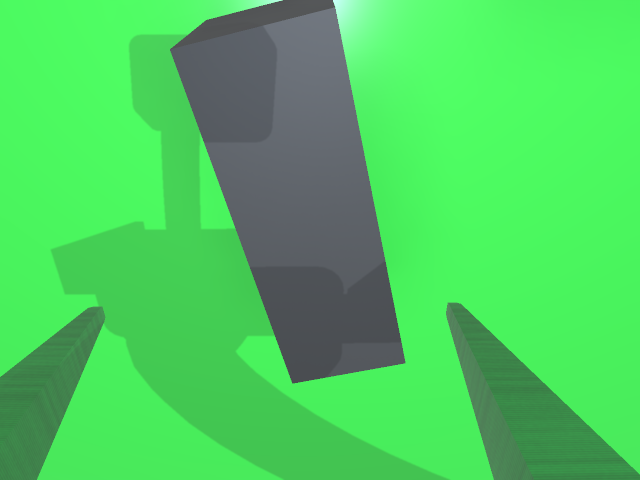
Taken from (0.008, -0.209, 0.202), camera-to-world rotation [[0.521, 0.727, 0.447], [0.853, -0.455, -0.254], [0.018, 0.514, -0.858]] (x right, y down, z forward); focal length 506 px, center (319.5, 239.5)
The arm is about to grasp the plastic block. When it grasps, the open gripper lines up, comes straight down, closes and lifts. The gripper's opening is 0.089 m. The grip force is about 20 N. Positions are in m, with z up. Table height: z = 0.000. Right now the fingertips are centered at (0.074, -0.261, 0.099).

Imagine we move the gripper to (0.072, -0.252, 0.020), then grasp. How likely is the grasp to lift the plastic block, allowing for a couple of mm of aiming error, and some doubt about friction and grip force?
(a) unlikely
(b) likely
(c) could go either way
b
